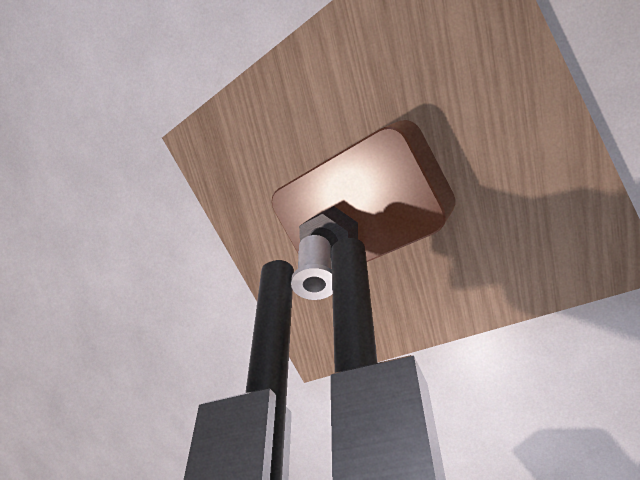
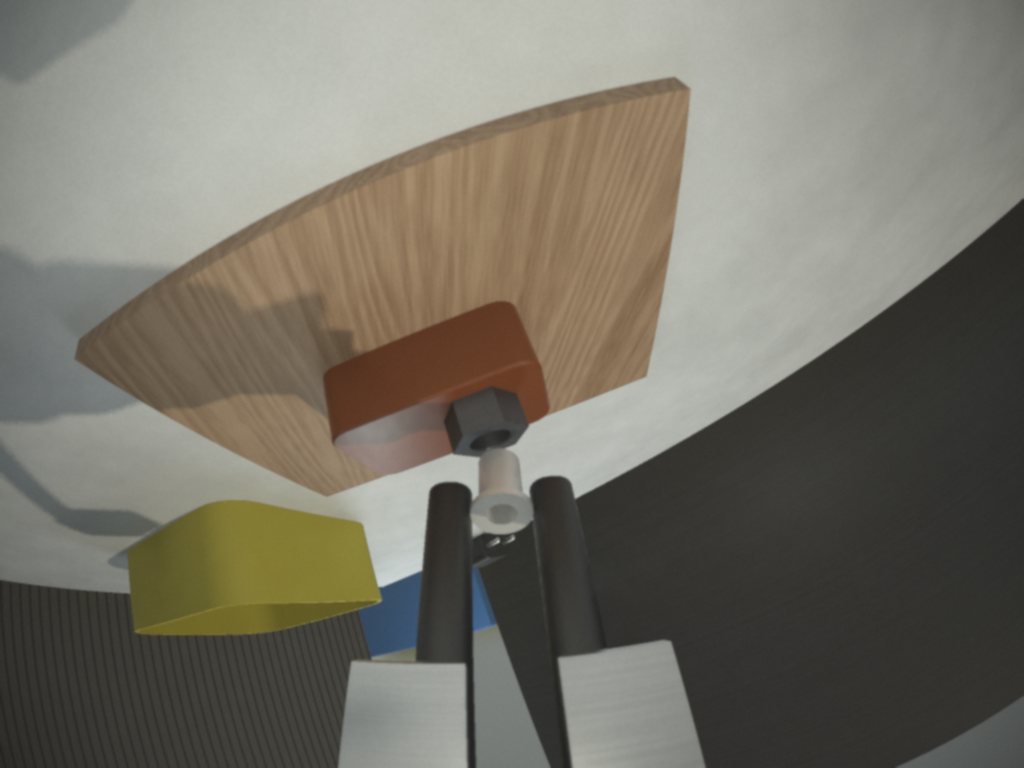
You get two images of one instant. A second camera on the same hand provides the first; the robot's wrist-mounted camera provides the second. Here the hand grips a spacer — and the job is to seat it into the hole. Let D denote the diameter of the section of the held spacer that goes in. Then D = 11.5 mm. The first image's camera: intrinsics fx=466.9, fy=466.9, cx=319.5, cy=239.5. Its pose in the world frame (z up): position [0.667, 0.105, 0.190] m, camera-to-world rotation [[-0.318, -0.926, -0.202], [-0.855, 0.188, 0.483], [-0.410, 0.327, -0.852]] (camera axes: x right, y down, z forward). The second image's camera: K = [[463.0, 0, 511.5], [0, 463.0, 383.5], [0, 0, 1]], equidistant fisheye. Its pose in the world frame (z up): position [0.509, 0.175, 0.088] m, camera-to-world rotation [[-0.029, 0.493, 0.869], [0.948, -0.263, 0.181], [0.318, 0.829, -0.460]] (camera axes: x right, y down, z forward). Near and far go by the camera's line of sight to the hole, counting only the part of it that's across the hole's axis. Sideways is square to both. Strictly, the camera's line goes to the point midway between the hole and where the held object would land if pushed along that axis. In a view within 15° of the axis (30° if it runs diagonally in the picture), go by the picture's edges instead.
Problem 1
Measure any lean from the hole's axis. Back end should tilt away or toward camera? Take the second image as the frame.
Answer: away
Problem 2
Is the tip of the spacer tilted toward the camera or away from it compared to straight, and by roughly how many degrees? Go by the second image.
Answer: Away from the camera, 30.0°
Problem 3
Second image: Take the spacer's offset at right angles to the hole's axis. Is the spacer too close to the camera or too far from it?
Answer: Too far
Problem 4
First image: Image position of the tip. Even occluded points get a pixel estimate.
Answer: [314, 246]
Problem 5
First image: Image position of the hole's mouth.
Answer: [323, 242]
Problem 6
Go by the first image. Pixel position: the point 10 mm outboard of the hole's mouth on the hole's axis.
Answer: [312, 252]
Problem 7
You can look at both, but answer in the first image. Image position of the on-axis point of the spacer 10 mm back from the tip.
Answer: [314, 266]
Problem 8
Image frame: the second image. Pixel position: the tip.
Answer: [498, 464]
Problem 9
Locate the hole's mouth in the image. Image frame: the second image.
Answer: [491, 440]
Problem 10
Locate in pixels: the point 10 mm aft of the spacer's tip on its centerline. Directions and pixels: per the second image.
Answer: [500, 490]
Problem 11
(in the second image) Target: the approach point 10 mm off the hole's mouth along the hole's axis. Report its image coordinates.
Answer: [502, 472]
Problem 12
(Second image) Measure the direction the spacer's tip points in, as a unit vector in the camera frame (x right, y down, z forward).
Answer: [-0.06, -0.54, 0.84]
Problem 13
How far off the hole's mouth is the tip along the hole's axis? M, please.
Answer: 0.0070 m
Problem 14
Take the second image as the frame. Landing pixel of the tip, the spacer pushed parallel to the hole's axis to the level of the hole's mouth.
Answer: [491, 441]
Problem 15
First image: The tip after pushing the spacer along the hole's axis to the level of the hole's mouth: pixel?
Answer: [322, 240]
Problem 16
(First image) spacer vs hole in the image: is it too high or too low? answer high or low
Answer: high
